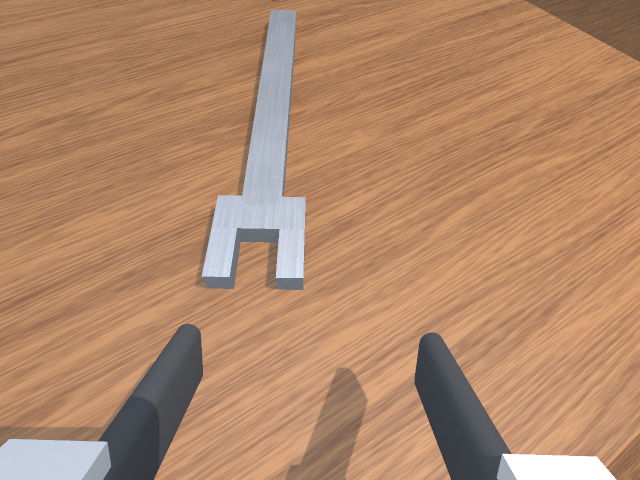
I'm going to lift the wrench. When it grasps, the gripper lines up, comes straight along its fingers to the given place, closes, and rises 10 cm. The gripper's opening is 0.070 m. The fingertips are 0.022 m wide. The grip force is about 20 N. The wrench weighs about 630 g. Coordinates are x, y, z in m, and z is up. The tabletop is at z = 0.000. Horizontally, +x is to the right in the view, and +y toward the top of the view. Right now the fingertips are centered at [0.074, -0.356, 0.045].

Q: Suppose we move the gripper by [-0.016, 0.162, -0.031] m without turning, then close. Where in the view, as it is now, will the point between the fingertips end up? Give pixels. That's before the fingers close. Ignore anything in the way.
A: [289, 115]

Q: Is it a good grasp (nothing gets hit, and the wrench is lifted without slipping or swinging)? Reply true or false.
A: true

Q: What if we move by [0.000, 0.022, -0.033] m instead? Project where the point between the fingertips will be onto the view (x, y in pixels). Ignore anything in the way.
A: [309, 329]

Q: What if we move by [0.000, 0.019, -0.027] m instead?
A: [309, 330]
